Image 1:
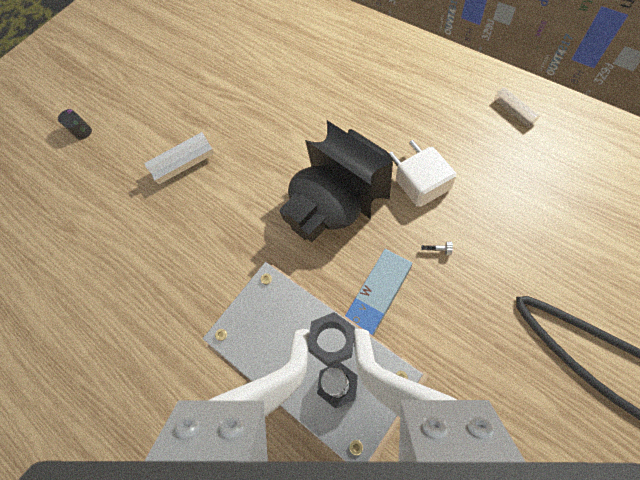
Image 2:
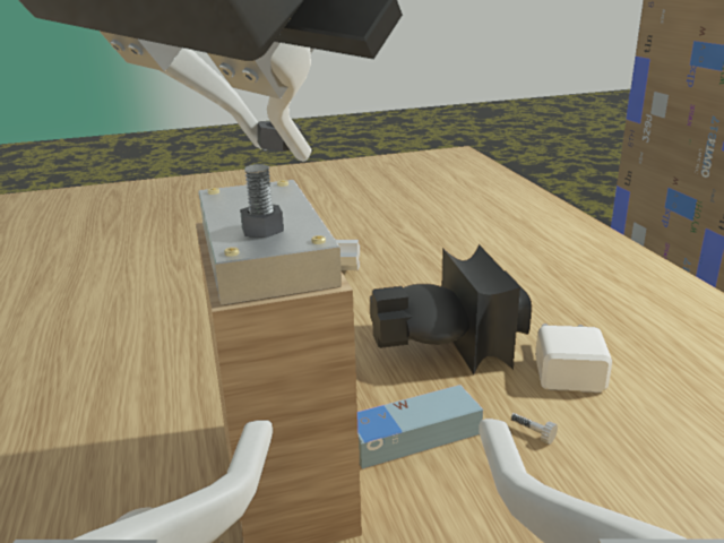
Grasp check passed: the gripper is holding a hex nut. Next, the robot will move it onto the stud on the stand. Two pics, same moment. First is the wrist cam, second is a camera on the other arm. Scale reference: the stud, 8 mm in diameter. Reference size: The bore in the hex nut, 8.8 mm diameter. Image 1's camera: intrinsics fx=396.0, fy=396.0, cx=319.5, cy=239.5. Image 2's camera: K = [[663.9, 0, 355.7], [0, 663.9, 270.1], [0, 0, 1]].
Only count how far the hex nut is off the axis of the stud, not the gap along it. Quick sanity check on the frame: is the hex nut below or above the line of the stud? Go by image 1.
Above

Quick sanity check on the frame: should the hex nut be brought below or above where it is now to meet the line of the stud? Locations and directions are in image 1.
Below

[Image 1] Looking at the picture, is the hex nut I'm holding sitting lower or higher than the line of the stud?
higher

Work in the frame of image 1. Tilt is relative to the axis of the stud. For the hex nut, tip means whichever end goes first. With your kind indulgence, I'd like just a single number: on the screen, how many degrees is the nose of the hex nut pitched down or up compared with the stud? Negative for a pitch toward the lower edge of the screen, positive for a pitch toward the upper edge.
-5.0°

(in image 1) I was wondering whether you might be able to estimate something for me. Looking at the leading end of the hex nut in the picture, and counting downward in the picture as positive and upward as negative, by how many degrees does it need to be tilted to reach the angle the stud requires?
-5.0°

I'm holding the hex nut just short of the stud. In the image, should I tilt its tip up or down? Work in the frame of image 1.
Up

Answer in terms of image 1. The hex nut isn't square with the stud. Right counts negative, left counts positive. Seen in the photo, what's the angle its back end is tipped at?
-4.9°
